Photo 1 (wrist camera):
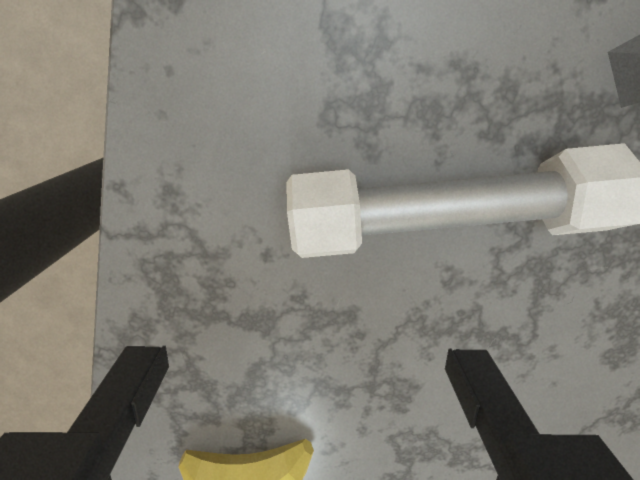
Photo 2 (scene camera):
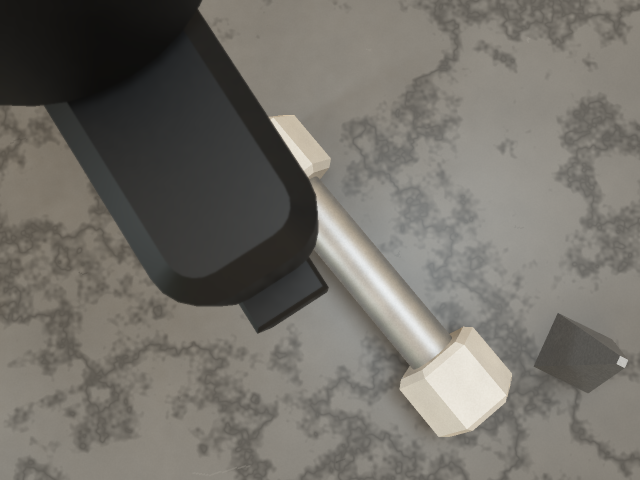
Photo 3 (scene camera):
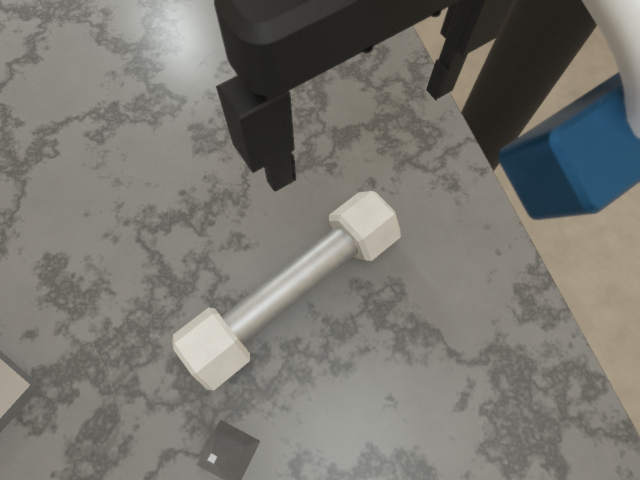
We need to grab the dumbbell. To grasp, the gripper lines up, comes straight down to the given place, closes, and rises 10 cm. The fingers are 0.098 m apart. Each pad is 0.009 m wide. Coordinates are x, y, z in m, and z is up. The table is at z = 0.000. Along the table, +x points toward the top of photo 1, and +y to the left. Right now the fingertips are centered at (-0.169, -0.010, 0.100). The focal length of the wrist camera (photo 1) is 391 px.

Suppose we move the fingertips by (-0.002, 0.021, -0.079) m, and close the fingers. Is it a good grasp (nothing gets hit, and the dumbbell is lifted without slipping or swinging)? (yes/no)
no

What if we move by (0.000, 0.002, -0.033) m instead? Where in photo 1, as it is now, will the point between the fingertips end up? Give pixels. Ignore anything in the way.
(303, 306)

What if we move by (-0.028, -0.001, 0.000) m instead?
(312, 416)
